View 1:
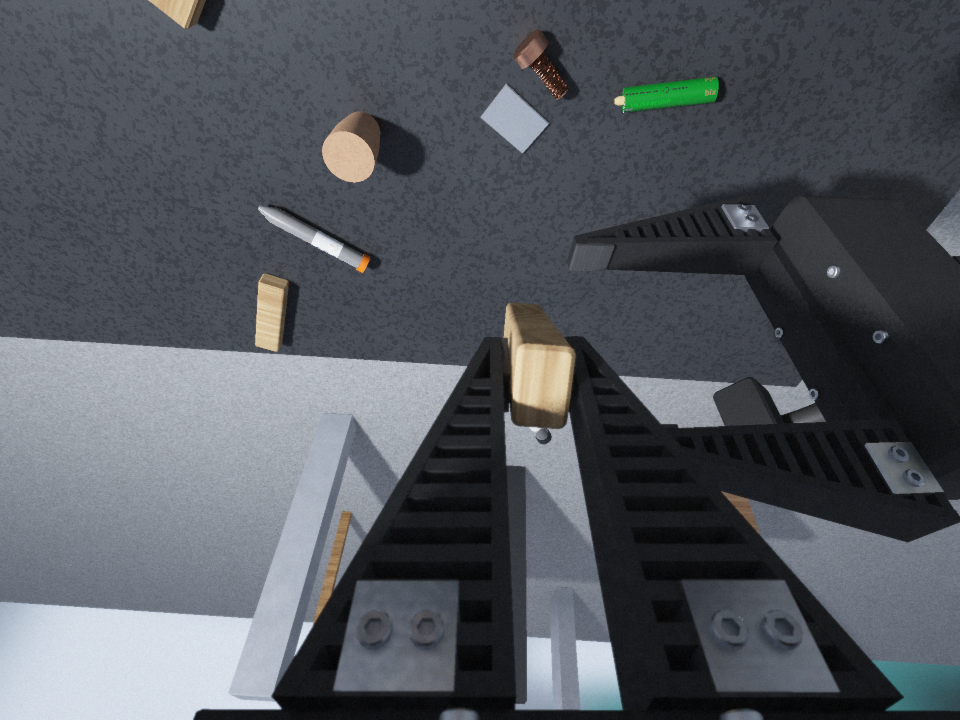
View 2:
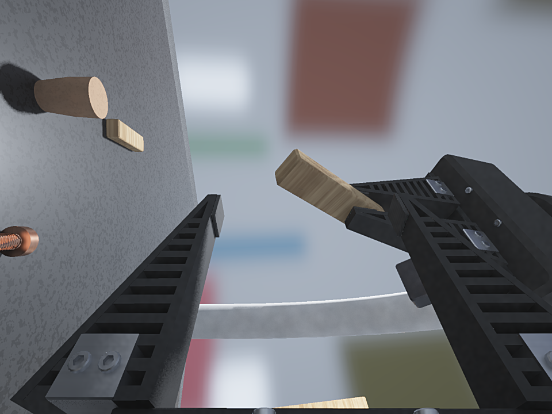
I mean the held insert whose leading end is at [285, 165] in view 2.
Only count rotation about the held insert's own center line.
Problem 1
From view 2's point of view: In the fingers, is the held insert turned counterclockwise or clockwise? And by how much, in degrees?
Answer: counterclockwise, 5°
